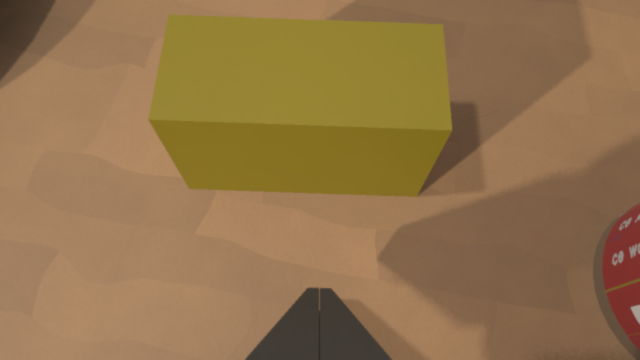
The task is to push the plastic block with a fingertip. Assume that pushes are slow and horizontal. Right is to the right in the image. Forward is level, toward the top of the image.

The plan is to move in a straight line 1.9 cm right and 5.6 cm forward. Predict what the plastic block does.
It slides, and turns counterclockwise by about 35° (seen from above).

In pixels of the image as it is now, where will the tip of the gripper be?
(384, 101)

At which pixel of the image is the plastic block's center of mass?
(304, 114)

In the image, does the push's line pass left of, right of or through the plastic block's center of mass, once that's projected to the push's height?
Right of it
